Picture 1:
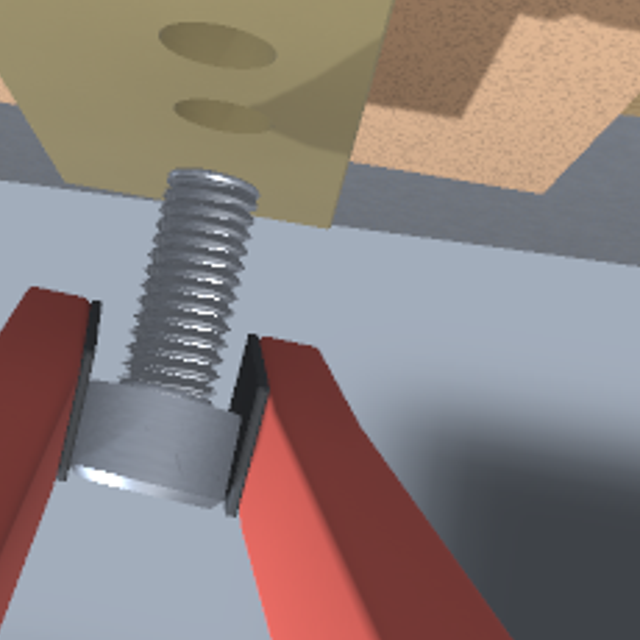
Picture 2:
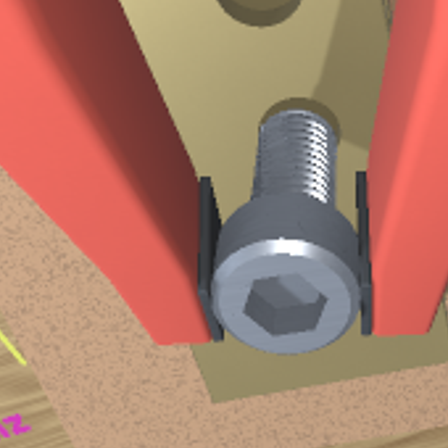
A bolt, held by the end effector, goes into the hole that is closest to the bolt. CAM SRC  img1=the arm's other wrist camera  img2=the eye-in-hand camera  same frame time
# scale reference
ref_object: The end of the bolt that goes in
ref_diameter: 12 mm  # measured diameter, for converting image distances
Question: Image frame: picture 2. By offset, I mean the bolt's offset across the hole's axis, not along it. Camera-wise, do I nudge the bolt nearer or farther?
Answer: farther
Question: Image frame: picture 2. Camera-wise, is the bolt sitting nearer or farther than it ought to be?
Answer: nearer
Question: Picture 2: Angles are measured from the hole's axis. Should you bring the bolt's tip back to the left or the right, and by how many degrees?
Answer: The left, 2°
